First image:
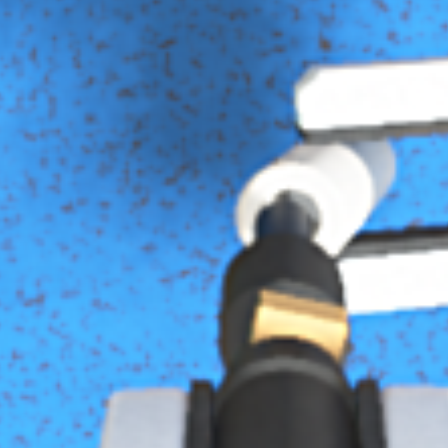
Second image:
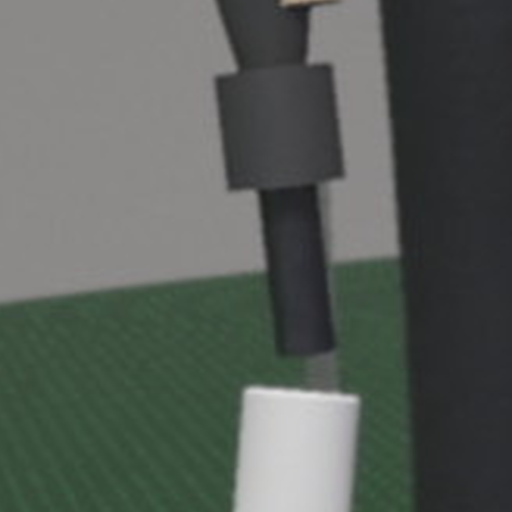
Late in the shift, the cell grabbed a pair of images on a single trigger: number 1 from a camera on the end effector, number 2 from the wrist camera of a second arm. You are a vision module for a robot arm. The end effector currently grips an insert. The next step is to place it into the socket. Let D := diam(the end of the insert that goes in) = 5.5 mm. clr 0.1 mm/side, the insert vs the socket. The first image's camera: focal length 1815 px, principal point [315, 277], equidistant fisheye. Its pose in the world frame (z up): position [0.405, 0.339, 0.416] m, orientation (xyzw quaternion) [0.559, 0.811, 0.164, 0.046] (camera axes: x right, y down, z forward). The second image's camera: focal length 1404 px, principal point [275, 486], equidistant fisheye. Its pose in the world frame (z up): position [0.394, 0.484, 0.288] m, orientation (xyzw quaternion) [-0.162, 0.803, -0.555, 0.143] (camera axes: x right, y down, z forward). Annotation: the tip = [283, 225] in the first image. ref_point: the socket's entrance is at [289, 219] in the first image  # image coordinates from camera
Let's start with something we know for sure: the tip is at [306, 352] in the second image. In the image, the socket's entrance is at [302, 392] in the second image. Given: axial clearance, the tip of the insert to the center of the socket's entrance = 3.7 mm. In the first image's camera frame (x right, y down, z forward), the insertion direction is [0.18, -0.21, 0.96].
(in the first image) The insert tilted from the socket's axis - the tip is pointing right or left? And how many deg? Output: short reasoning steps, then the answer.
Tip at [283, 225]
30 mm back along its center line: [284, 366]
If it were straight, that would be at [206, 295]
The difference has a component of 73.8 px right
At about 12.69 px/mm, that's 73.8 / 12.69 = 5.8 mm
Its back end leans asin(5.8 / 30) = 11° that way, so its tip points left
Answer: Left, 11°
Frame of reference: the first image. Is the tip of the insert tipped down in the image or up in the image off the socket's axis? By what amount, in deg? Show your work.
Tip at [283, 225]
30 mm back along its center line: [284, 366]
If it were straight, that would be at [206, 295]
The difference has a component of 71.1 px down in the image
At about 12.61 px/mm, that's 71.1 / 12.61 = 5.6 mm
Its back end leans asin(5.6 / 30) = 11° that way, so its tip points up in the image
Answer: Up, 11°
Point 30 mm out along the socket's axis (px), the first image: [216, 285]
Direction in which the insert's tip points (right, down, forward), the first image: [-0.02, -0.39, 0.92]
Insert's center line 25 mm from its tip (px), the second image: [274, 78]
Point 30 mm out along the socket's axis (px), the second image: [328, 70]
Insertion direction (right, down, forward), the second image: [-0.08, 0.99, 0.07]
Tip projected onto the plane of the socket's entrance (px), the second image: [303, 392]
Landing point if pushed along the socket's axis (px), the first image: [290, 218]
